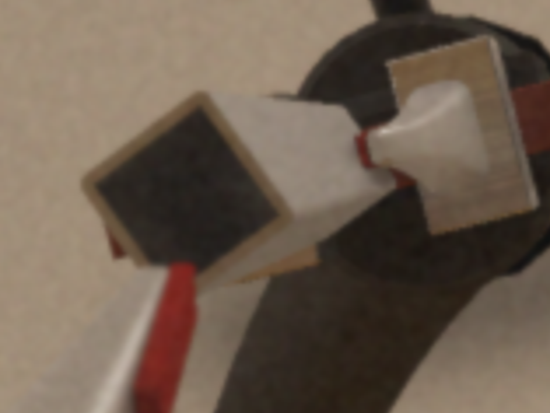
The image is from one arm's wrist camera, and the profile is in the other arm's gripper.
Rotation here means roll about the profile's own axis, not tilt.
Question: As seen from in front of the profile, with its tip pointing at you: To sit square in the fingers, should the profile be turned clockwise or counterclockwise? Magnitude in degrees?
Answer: 22° clockwise
